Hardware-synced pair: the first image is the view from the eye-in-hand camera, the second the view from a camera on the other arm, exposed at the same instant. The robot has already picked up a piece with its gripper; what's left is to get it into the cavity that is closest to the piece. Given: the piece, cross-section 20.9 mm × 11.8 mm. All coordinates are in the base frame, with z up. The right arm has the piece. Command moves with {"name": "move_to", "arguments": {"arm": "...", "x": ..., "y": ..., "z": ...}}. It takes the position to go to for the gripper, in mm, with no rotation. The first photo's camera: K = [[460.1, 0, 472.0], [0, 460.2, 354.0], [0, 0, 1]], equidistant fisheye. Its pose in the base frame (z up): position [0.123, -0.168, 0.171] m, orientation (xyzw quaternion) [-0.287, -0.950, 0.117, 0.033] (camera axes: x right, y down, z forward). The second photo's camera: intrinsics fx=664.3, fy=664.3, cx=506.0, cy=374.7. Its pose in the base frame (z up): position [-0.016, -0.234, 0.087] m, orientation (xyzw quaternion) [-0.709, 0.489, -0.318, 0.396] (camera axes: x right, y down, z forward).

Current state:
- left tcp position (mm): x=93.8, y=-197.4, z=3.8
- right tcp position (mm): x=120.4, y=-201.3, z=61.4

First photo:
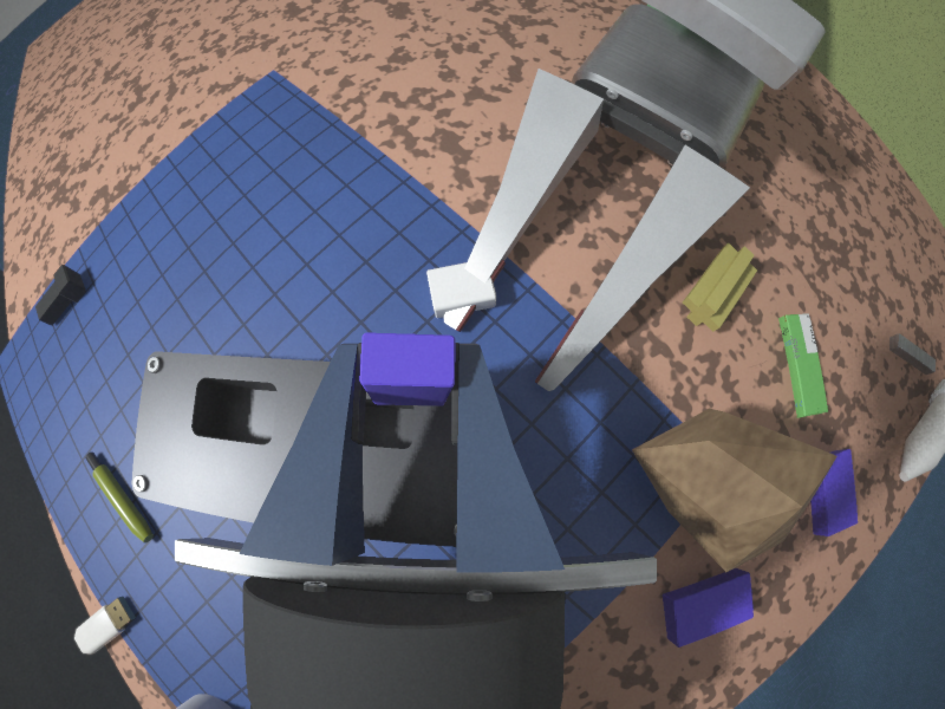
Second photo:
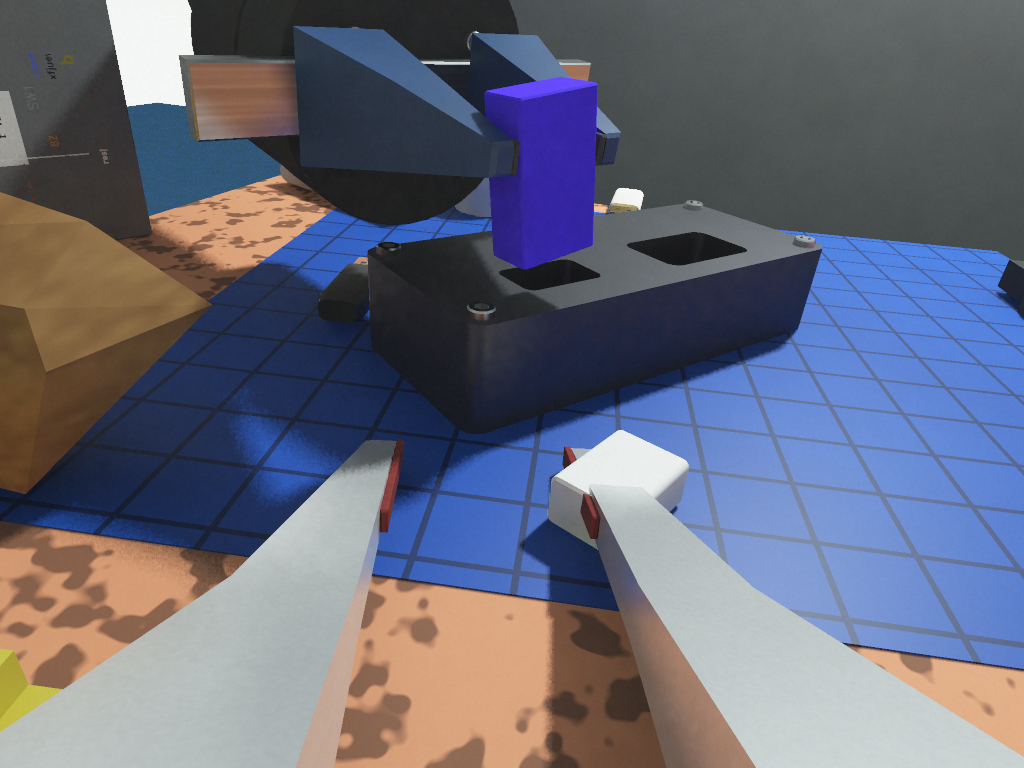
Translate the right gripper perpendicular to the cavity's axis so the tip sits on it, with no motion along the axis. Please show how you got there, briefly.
Now at x=120.4, y=-201.3, z=61.4
Move by x=15.7, y=1.7, z=0.0
x: 120.4 + 15.7 = 136.1
y: -201.3 + 1.7 = -199.6
z: 61.4 + 0.0 = 61.4
Final answer: {"name": "move_to", "arguments": {"arm": "right", "x": 136.1, "y": -199.6, "z": 61.4}}
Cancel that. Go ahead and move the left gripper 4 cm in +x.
{"name": "move_to", "arguments": {"arm": "left", "x": 133.8, "y": -197.4, "z": 3.8}}
